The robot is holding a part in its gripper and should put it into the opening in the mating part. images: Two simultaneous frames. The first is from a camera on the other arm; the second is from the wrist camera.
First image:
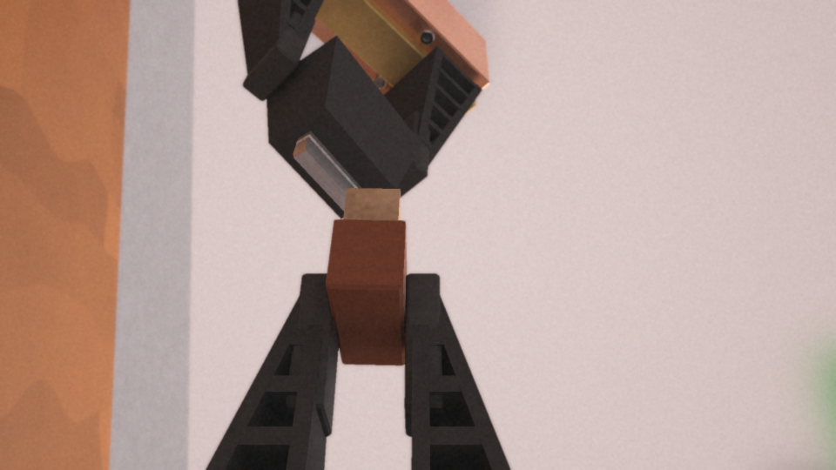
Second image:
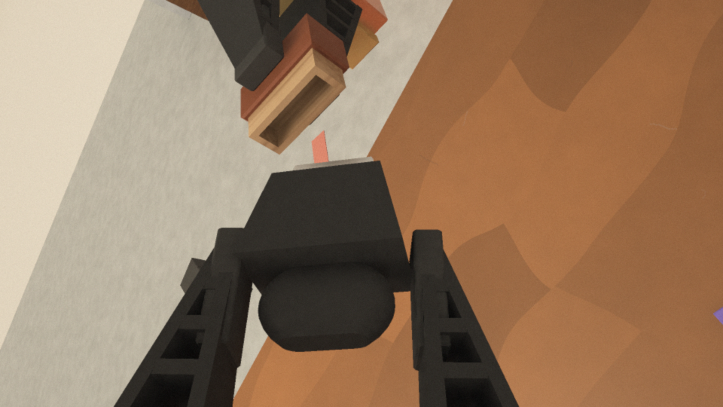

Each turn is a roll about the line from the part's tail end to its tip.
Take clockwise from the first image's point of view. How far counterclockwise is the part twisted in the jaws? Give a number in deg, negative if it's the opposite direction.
-10.7
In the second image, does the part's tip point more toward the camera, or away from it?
away
